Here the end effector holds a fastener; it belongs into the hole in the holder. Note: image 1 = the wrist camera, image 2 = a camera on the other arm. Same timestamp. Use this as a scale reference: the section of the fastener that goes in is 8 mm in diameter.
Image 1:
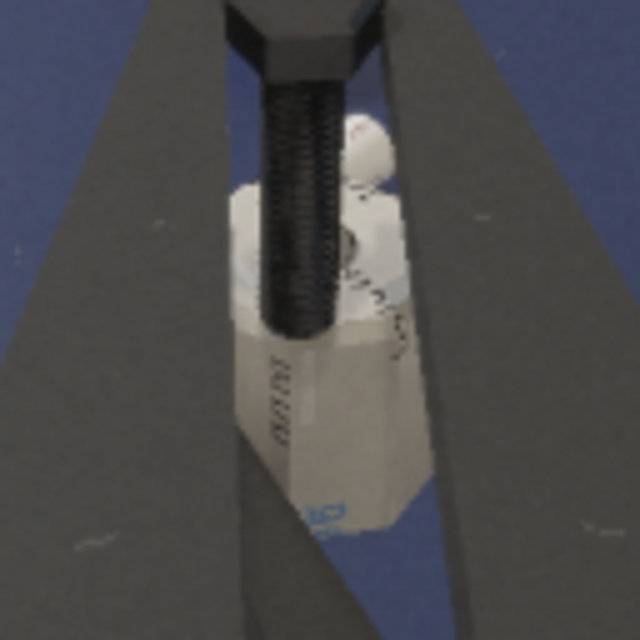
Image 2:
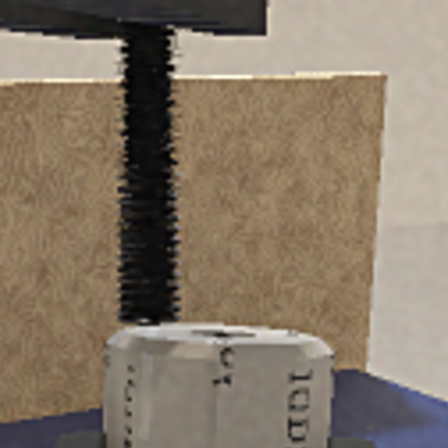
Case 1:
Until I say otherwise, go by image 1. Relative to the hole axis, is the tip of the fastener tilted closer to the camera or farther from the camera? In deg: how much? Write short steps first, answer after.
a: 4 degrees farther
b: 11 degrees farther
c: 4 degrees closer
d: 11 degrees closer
If it were straight, the fastener would be seen about 48° from end-on
It's seen about 44° from end-on
Its tail end leans 48 - 44 = 4° closer to the camera, so its tip points farther from the camera
Answer: a
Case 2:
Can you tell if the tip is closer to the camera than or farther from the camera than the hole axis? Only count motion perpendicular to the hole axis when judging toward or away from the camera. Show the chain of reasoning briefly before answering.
Image 1: tip at (298, 313), hole at (316, 245)
Image 2: tip at (148, 320), hole at (221, 333)
Let g be the gap along the axis, d the offset away from image 1's camera, and s the offset to the right in image 1
s ≈ -1.7 mm
In image 1 it looks -6.6 mm out along the axis: 0.76 g + 0.65 d = -6.6
In image 2 it looks 1.1 mm out along the axis: 1.0 g + 0.08 d - 0.05 s = 1.1
Solving: g = 2.0 mm, d = -12.5 mm
Answer: closer
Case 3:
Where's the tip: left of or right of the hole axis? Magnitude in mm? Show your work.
Tip at (298, 313), hole at (316, 245)
Gap along the axis ≈ 2.0 mm
Pushed straight in, it lands at (297, 328)
Its miss has a component of 17.2 px left
Scale that way ≈ 9.87 px/mm
Offset = 17.2 / 9.87 = 1.7 mm
Answer: 1.7 mm left
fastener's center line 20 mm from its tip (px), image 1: (301, 161)
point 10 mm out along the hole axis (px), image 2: (225, 252)
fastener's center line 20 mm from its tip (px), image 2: (147, 145)
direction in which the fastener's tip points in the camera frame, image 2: [0.00, 0.96, 0.28]
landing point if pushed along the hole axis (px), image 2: (147, 338)
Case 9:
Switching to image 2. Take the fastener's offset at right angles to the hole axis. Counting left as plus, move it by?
-8.9 mm
